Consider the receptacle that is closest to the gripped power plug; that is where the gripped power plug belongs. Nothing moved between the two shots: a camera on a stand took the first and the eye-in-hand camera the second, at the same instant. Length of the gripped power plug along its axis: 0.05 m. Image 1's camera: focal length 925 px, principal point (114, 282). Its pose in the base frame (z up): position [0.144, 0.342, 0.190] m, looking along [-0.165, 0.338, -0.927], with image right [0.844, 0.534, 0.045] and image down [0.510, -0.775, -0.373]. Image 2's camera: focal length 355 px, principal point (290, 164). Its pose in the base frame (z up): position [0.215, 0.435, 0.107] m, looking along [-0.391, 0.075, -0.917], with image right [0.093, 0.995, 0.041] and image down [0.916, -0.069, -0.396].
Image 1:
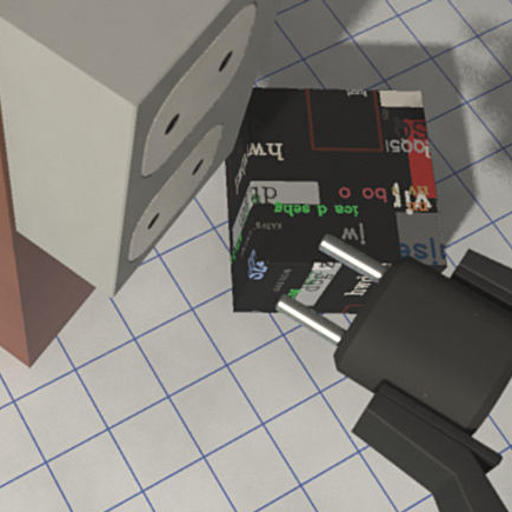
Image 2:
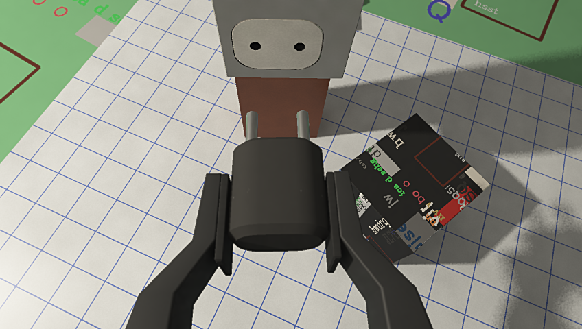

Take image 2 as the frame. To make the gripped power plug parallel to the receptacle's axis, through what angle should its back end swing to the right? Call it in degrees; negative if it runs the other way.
0
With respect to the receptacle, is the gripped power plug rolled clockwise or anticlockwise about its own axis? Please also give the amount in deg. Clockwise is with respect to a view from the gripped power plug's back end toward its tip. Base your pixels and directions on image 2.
Anticlockwise, 2°
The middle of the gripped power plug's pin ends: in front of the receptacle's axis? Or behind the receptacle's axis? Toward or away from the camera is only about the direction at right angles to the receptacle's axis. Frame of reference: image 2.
In front
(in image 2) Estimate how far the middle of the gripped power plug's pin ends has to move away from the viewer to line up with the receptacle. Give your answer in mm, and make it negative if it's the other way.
3.9
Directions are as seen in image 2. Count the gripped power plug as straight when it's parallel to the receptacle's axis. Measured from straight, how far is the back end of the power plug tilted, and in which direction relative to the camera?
7°, toward the camera
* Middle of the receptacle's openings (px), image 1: (176, 193)
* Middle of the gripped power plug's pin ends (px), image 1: (301, 270)
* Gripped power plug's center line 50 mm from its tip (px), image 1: (498, 387)
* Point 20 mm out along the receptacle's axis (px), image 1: (243, 239)
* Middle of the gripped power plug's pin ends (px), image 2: (277, 113)
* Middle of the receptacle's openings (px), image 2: (277, 46)
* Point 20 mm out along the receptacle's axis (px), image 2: (277, 85)
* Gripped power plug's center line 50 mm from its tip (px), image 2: (278, 242)
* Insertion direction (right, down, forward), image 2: [-0.02, -0.92, 0.40]
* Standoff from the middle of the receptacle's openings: 35.8 mm
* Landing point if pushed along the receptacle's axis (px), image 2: (277, 39)
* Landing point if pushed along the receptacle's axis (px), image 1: (177, 186)
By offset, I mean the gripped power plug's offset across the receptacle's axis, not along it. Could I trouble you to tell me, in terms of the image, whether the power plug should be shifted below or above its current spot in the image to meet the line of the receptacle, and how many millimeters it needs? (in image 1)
Below, 1.6 mm
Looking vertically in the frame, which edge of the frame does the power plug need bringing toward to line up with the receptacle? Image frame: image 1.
The bottom edge
